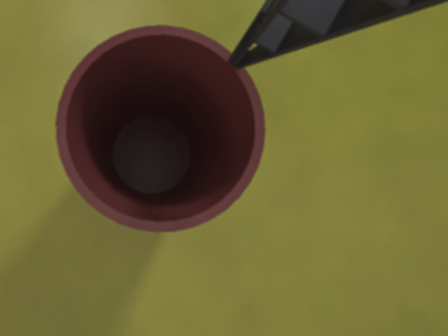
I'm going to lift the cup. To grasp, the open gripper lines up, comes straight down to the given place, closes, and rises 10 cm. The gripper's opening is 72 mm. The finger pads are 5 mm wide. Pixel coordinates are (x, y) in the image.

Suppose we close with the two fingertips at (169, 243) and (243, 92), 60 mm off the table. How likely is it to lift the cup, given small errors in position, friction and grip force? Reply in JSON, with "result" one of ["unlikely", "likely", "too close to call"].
{"result": "too close to call"}
